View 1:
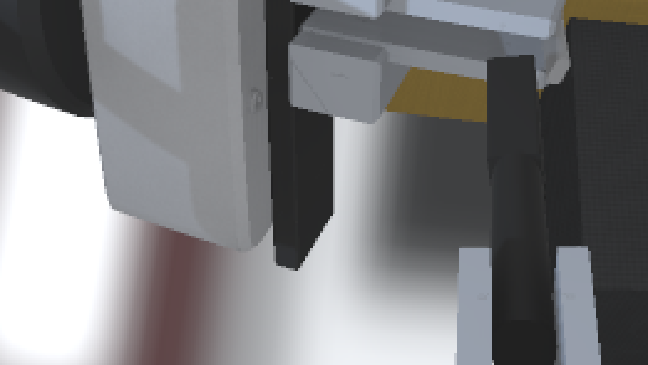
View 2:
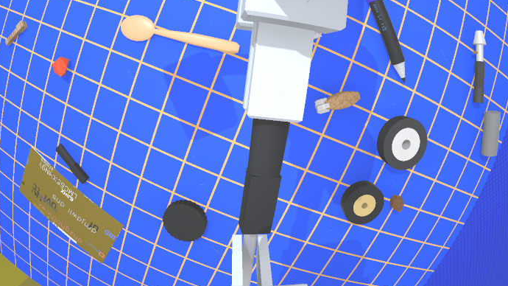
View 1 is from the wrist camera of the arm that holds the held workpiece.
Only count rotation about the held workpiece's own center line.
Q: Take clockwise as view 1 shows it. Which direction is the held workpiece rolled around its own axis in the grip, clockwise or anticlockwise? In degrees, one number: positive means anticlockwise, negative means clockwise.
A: 7
